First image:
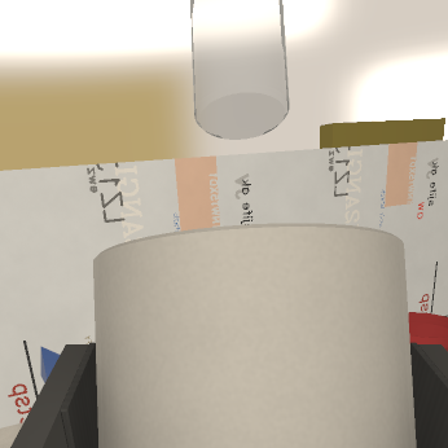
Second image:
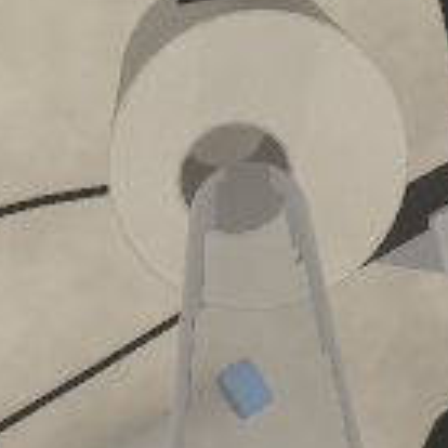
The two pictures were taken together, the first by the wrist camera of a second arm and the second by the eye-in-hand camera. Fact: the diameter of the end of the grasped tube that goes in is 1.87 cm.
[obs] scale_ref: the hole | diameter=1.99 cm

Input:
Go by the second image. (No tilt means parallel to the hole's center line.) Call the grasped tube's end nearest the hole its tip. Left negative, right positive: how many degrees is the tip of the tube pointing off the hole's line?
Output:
3°

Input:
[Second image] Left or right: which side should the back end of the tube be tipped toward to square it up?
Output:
Right

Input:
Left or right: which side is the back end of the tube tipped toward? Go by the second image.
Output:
Left

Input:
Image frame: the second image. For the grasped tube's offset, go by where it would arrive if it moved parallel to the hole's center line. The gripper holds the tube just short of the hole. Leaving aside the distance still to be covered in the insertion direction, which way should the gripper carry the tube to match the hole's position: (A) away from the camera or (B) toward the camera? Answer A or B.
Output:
A

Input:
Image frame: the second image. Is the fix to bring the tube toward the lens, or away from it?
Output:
Away from the lens, 1.8 mm.
